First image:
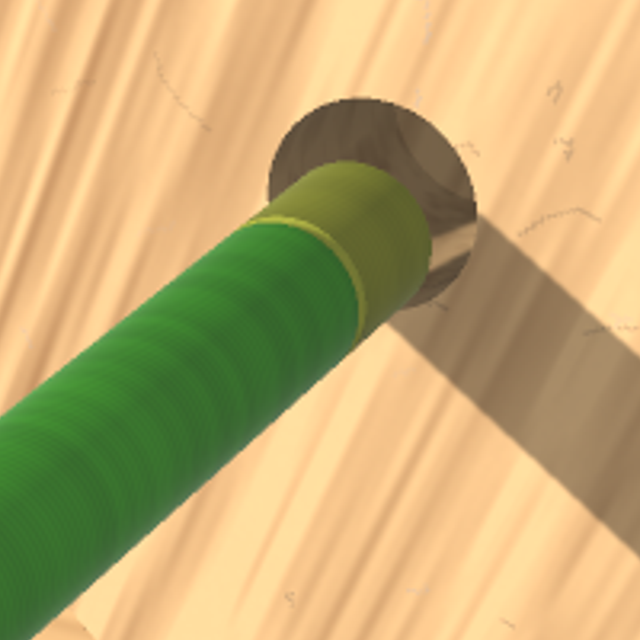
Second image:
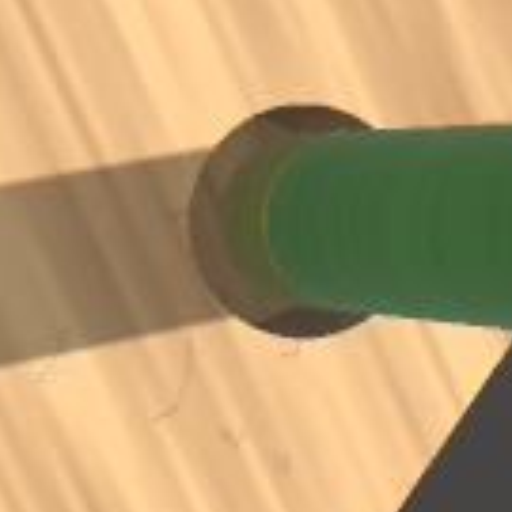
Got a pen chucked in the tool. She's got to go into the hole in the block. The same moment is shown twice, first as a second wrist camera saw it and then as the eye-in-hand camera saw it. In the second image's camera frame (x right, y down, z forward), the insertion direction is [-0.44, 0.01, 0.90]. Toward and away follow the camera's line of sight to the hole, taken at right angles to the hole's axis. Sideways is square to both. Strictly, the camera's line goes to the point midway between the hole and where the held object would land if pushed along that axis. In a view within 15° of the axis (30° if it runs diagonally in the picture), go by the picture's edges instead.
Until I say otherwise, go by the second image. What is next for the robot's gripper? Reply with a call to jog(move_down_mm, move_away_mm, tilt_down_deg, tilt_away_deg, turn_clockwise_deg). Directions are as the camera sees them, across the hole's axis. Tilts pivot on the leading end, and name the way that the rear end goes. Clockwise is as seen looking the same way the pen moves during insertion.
jog(0.1, 1.0, 0, 0, 0)
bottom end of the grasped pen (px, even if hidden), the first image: (360, 234)
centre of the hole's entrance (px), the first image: (370, 206)
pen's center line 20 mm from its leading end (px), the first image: (219, 353)
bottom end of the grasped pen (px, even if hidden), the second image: (301, 219)
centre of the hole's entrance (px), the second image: (305, 221)
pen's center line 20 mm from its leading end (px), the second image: (396, 222)
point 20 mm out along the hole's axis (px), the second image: (399, 222)
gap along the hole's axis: 2.7 mm
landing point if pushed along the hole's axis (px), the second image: (289, 219)
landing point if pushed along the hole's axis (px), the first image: (378, 219)
